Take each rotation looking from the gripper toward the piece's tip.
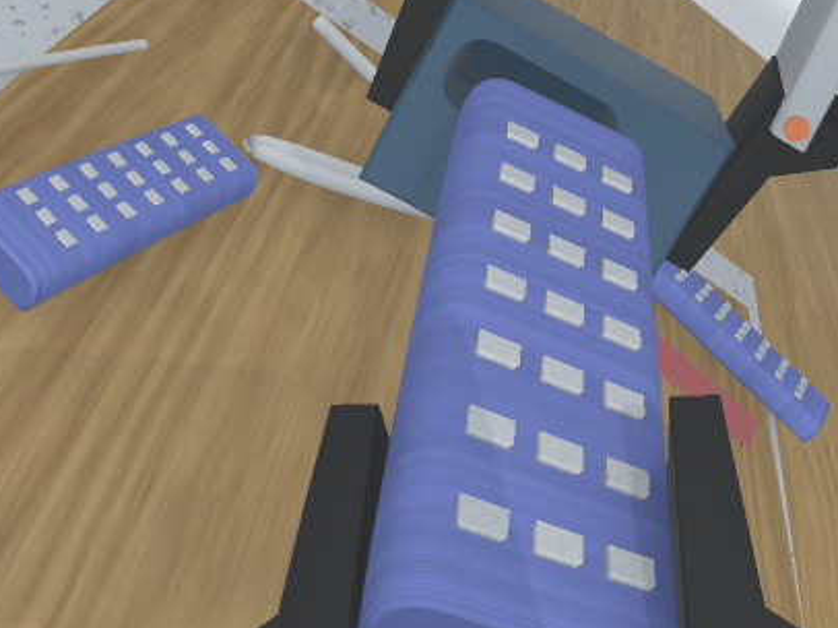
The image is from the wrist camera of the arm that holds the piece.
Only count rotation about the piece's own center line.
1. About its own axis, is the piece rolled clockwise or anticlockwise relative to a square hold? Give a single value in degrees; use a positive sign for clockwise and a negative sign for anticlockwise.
31
